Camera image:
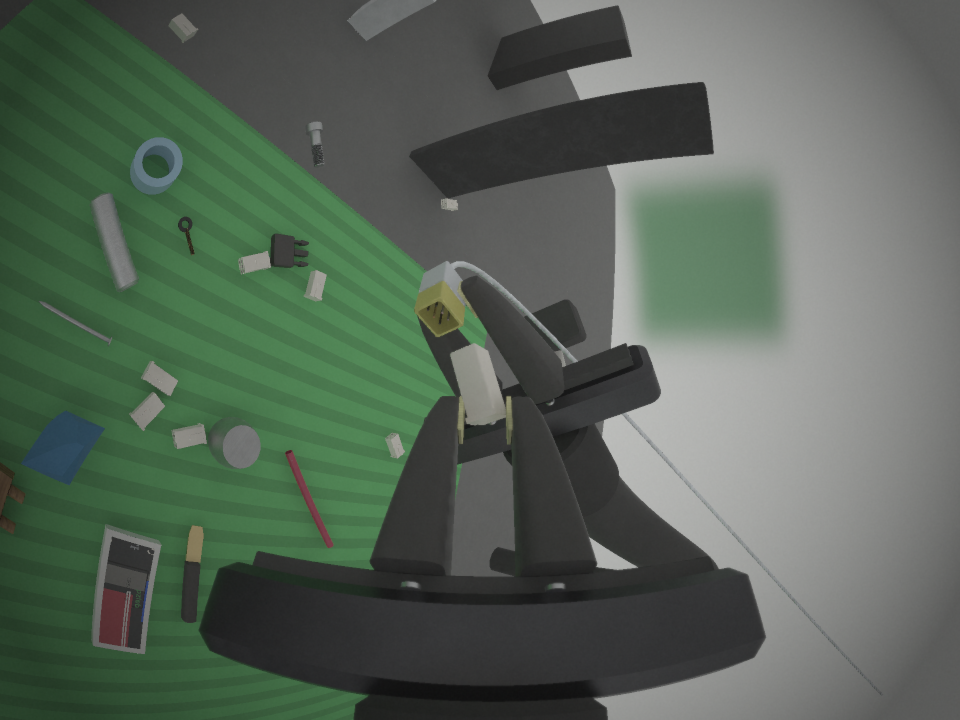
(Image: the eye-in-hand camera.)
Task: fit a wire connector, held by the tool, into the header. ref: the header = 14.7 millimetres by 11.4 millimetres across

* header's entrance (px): (438, 318)
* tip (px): (469, 352)
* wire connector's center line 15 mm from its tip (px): (480, 388)
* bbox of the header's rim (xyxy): [416, 300, 460, 335]
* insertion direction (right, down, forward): [0.03, -0.71, 0.71]
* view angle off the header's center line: 40°
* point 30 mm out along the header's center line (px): (429, 372)
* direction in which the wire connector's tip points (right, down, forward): [-0.27, -0.91, 0.30]
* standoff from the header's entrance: 15.1 mm
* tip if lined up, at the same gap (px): (434, 343)
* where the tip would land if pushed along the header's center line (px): (471, 326)
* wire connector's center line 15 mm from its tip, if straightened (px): (467, 381)
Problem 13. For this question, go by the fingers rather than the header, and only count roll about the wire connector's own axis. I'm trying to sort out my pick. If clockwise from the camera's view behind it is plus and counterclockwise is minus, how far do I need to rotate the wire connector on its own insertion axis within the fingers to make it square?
22°
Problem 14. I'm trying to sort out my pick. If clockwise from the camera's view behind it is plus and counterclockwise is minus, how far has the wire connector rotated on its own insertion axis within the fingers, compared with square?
-22°
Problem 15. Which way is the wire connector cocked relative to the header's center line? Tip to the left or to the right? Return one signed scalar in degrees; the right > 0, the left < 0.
-21
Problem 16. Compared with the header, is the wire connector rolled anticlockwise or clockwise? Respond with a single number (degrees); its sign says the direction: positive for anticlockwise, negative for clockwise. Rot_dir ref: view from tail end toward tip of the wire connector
-5
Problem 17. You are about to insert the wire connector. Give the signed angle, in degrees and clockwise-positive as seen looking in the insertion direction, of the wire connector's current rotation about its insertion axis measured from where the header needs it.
+5°
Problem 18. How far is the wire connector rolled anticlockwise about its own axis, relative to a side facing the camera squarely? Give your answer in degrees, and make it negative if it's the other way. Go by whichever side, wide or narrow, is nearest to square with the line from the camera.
19
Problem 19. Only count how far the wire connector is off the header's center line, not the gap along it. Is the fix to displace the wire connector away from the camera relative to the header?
No
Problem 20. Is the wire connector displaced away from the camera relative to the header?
Yes
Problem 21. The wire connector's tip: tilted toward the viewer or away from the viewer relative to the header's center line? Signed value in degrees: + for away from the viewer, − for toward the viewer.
-25
